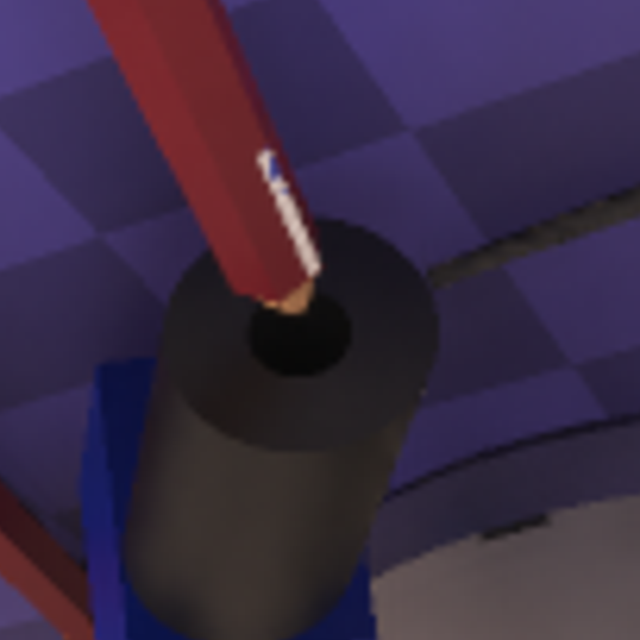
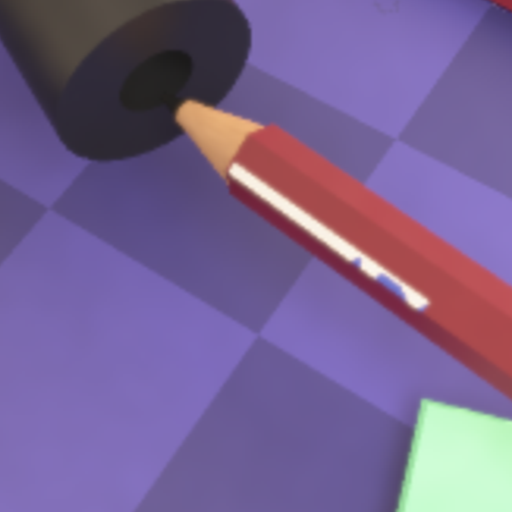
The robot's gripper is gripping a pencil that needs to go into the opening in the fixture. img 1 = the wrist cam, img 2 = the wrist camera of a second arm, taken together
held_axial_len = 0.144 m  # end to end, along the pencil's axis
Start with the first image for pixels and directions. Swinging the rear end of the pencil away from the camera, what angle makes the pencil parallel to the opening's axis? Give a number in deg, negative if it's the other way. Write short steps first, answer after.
Leading end at [299, 314]
30 mm back along its center line: [224, 150]
If it were straight, that would be at [360, 97]
The difference has a component of 63.7 px towards the camera
At about 13.54 px/mm, that's 63.7 / 13.54 = 4.7 mm
Its rear end leans asin(4.7 / 30) = 9° that way, so its leading end points away from the camera
So: +9

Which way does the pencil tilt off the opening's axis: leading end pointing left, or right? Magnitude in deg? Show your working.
Leading end at [299, 314]
30 mm back along its center line: [224, 150]
If it were straight, that would be at [360, 97]
The difference has a component of 117.3 px left
At about 15.58 px/mm, that's 117.3 / 15.58 = 7.5 mm
Its rear end leans asin(7.5 / 30) = 14° that way, so its leading end points right
So: right, 14°

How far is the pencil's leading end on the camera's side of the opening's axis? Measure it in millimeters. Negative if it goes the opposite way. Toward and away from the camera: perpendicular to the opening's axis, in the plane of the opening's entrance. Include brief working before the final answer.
The first image: leading end at [299, 314], opening at [299, 333]
The second image: leading end at [163, 96], opening at [156, 81]
Let g be the gap along the axis, d the offset away from the first image's camera, and s the offset to the right in the first image
s ≈ -0.3 mm
In the first image it looks 1.4 mm out along the axis: 0.47 g + 0.88 d = 1.4
In the second image it looks 1.5 mm out along the axis: 0.82 g + 0.47 d - 0.32 s = 1.5
Solving: g = 1.2 mm, d = 1.0 mm
So: -1.0
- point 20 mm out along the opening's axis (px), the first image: [337, 197]
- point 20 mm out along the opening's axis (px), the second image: [269, 246]
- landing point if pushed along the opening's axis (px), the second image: [157, 87]
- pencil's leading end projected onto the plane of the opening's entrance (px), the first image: [297, 321]

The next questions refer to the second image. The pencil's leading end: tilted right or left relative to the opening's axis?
left
